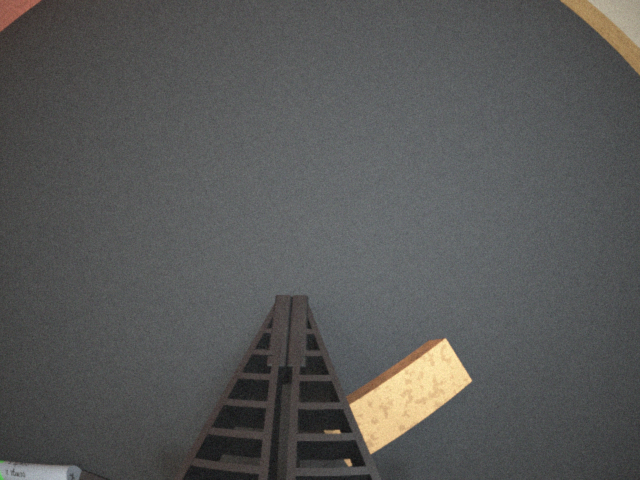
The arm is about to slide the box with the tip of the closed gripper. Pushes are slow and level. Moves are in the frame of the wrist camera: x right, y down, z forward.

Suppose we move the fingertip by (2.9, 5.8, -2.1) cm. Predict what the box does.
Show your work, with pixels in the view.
The push goes from (292, 305) to (360, 442).
In the view, it goes mostly down.
The center of mass is at (394, 400).
The push's line passes left of the center of mass.
Pushing down, left of the center of mass, turns it counterclockwise.
Answer: It slides, and turns counterclockwise by about 50° (seen from above).

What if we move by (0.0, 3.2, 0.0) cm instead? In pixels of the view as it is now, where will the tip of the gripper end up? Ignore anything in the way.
(293, 372)
